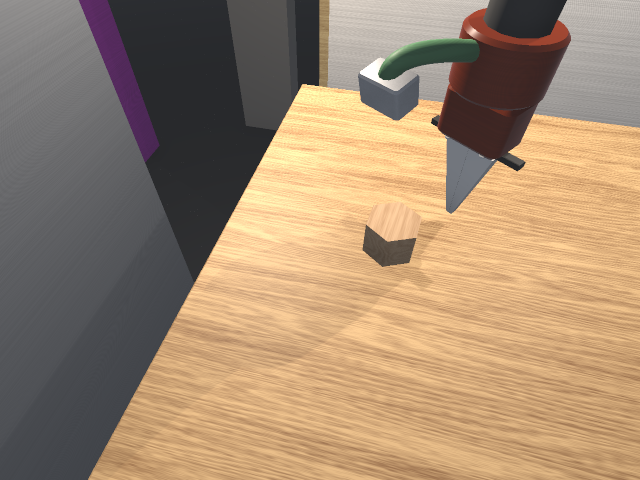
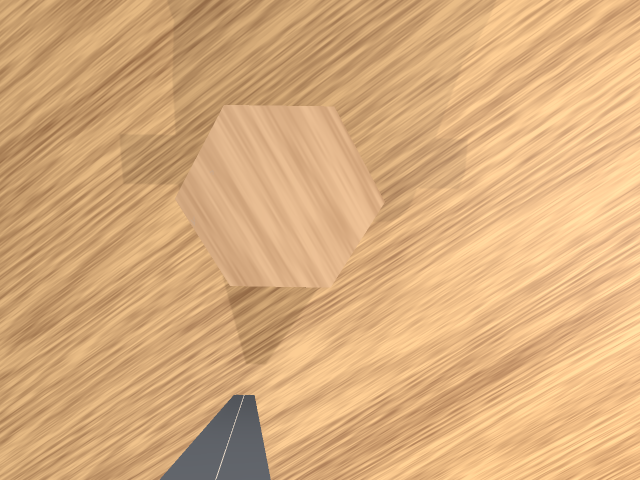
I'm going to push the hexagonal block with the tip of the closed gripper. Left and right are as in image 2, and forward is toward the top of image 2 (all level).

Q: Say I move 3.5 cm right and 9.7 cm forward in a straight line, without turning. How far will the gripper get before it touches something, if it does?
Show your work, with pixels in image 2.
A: Path of the gripper's tip: (245, 400) to (353, 100)
Height above the table: 1.3 cm to 1.3 cm
After 4.8 cm, a finger hits the hexagonal block at (285, 286).
Answer: About 4.8 cm
